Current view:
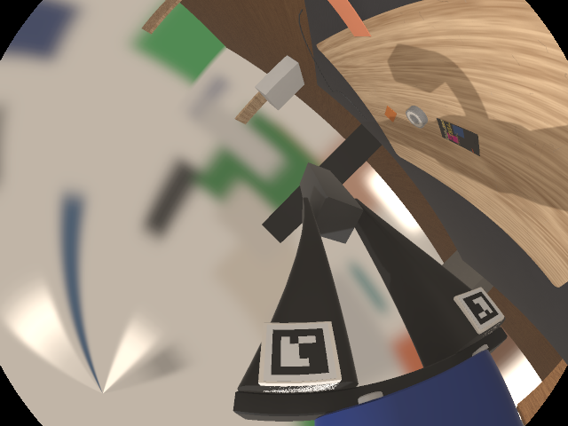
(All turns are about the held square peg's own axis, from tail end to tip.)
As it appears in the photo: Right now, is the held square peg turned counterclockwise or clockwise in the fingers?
Clockwise
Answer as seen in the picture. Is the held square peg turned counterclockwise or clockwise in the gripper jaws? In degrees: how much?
Clockwise, 19°
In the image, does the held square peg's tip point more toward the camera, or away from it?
Away
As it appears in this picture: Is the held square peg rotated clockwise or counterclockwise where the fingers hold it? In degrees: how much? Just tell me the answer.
Clockwise, 19°
